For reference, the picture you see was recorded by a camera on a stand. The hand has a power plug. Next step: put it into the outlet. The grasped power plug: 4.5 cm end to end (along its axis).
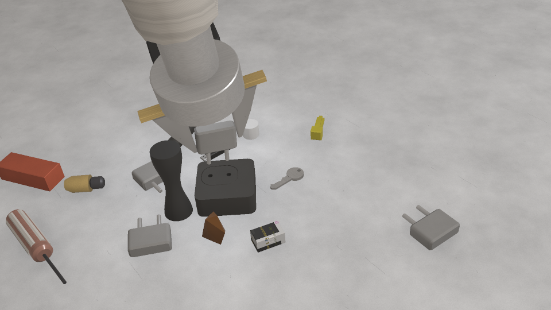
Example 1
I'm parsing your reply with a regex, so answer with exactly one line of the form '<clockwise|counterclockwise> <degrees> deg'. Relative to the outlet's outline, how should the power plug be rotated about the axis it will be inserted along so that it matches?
clockwise 15 deg
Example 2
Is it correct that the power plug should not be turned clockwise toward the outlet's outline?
No
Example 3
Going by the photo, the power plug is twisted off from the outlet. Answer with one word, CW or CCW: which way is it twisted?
CCW
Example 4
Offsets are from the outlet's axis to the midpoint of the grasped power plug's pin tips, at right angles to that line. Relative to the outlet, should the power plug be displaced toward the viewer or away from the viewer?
Toward the viewer
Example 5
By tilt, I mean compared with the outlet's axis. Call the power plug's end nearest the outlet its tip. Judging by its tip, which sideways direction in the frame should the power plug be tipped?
Right
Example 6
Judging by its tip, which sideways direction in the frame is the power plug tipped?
Left
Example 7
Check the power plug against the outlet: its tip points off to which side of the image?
Left
